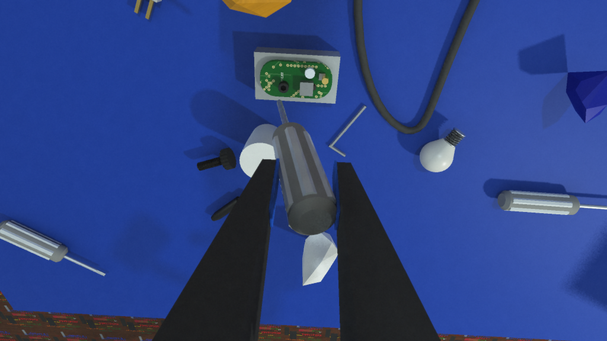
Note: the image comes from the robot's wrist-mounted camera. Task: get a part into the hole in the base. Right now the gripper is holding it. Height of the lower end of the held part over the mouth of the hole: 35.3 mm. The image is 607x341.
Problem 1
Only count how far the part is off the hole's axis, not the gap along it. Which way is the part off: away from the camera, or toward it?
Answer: toward

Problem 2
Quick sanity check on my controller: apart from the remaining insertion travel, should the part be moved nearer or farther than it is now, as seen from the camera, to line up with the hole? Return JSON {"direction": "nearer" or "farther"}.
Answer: {"direction": "farther"}

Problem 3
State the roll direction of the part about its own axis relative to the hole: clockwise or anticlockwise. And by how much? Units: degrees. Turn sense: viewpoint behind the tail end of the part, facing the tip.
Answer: Hard to tell from this view: probably between 19.0° clockwise and 29.0° anticlockwise. I'd look again from closer, or from another side.

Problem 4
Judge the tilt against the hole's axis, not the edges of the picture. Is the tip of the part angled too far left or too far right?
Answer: Too far left

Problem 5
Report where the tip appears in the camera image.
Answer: (279, 101)

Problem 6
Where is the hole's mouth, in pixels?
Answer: (283, 88)

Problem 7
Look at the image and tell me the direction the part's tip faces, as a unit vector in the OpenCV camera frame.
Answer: [-0.16, -0.55, 0.82]

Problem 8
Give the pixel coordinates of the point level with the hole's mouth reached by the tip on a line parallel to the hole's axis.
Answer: (283, 83)

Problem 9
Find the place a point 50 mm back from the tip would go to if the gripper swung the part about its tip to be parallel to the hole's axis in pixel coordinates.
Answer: (270, 137)

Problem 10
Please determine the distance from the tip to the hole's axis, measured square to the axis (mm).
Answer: 3.3 mm
